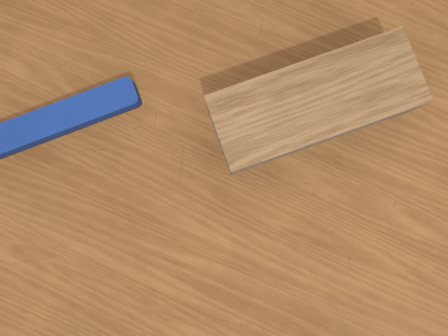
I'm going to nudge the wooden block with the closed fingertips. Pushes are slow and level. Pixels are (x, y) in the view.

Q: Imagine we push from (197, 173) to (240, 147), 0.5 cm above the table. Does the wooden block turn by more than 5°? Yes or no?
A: No

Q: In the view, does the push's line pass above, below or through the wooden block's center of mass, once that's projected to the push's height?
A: Through it

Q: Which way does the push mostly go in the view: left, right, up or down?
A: right
